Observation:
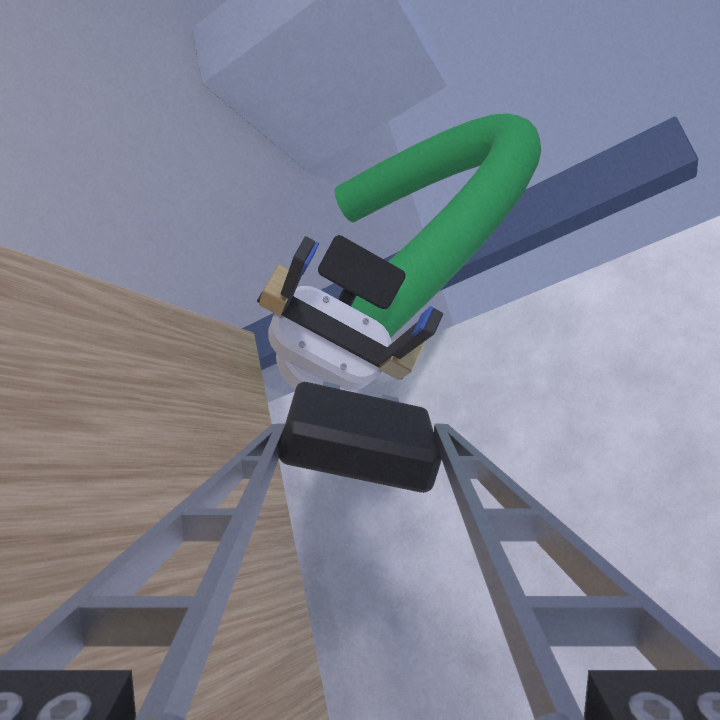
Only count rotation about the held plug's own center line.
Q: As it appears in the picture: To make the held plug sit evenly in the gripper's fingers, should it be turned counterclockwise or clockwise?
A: counterclockwise
